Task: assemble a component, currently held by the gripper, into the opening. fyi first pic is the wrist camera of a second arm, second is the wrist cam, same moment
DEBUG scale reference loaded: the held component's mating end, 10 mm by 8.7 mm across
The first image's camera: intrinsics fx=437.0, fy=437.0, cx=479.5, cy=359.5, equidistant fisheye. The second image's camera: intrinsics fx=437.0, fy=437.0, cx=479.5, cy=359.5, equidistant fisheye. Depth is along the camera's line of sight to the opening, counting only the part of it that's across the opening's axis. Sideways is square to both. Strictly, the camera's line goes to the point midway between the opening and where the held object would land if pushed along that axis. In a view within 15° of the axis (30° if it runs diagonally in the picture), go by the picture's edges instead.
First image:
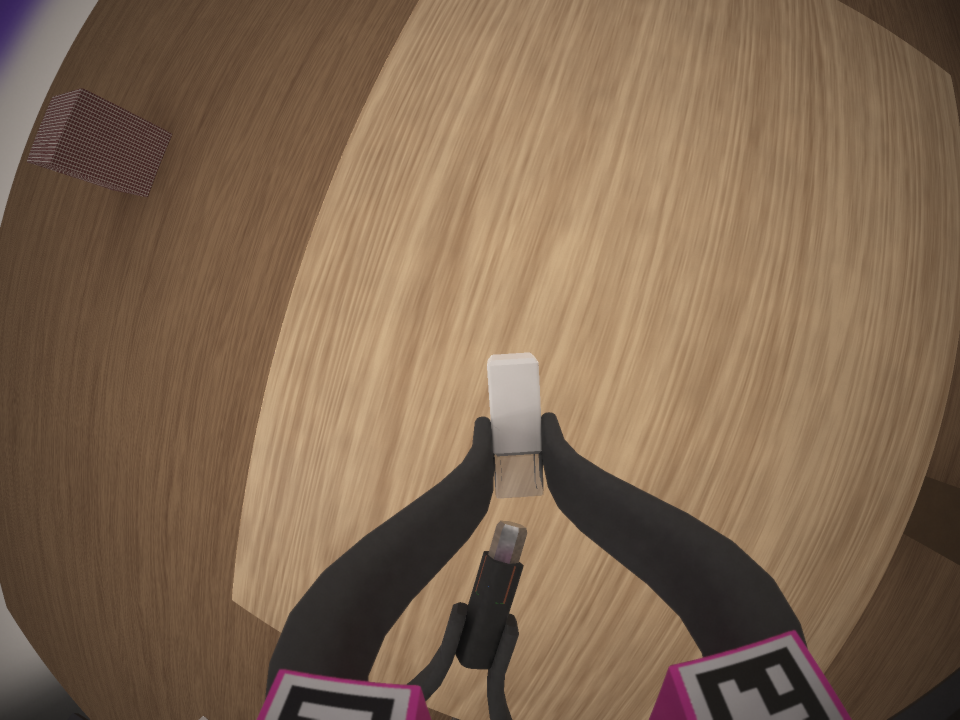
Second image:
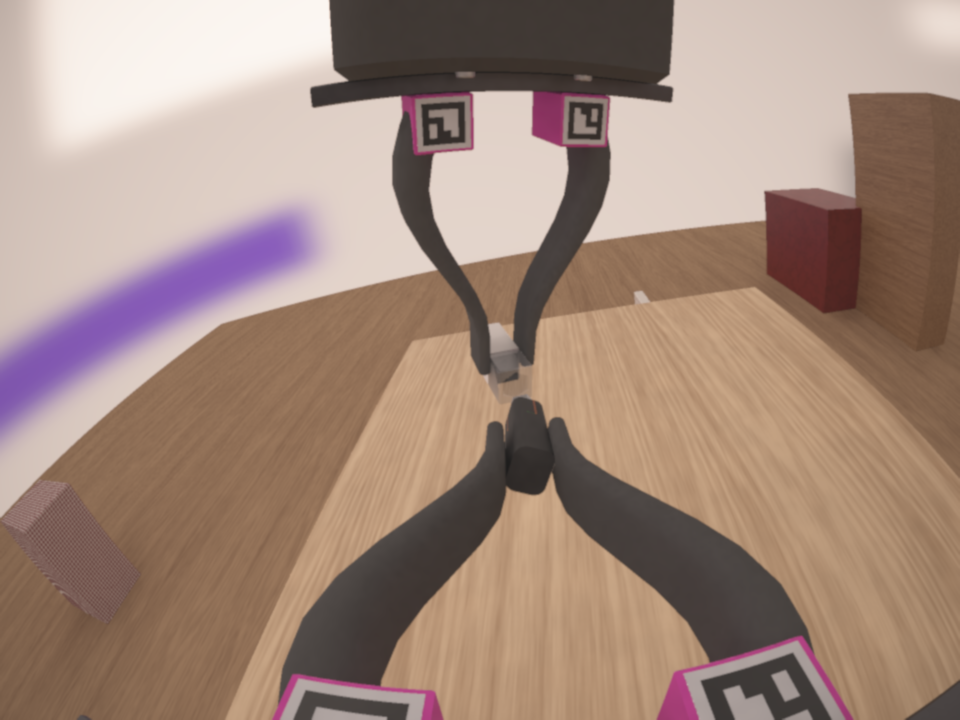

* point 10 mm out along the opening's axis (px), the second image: (525,400)
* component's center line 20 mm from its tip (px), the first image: (496,582)
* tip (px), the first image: (513,524)

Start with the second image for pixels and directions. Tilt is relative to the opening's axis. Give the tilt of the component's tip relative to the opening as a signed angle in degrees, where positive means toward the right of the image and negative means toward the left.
+8°
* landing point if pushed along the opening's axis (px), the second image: (510,386)

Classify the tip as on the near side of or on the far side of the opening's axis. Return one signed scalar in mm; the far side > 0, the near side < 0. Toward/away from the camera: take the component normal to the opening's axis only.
-1.3

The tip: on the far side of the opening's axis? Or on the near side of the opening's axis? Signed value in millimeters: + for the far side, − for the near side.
-1.3

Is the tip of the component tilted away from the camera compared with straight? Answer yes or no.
yes

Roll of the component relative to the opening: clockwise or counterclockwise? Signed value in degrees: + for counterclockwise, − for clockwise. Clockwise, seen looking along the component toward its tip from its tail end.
-19

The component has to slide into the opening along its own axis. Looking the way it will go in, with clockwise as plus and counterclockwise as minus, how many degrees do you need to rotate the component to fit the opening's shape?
-19°
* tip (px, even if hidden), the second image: (522,405)
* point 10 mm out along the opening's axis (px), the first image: (520,515)
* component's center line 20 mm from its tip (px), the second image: (525,426)
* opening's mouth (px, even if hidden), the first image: (518,486)
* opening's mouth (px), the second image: (515,385)
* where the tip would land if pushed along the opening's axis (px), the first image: (511,487)
